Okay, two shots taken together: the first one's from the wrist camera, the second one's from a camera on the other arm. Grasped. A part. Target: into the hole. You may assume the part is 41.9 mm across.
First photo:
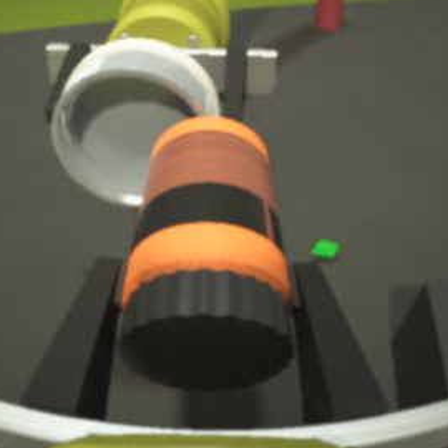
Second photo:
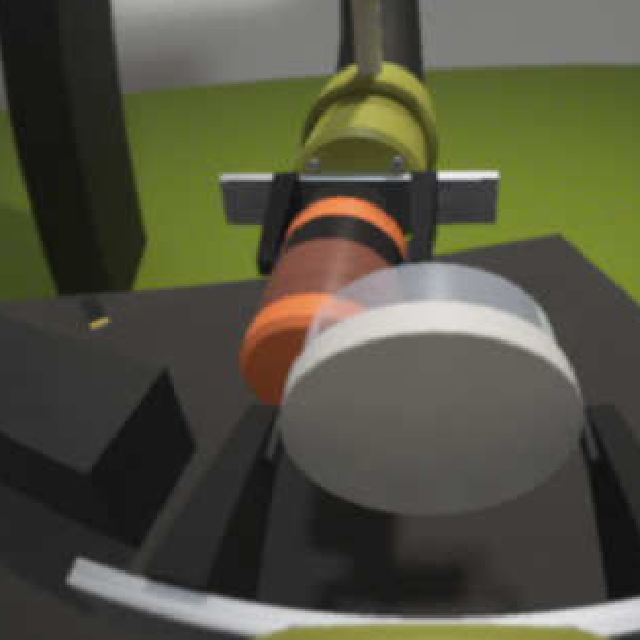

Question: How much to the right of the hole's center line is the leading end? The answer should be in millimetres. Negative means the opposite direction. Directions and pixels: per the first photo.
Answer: 28.6

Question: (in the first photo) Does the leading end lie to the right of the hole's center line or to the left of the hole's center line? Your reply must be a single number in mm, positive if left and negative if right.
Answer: -28.6

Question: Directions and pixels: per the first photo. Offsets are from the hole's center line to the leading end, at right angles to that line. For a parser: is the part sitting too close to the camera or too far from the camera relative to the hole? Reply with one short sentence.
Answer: It is too far from the camera.

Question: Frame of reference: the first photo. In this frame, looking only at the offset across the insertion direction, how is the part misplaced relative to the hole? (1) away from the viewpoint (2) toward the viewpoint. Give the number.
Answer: 1
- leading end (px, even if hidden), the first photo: [209, 164]
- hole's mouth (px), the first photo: [131, 145]
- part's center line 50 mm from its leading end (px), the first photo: [207, 272]
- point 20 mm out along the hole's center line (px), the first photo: [121, 180]
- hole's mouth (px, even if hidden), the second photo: [429, 365]
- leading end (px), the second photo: [318, 383]
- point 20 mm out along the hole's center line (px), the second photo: [428, 313]
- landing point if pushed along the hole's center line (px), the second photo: [318, 383]
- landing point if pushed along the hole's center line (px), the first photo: [209, 164]
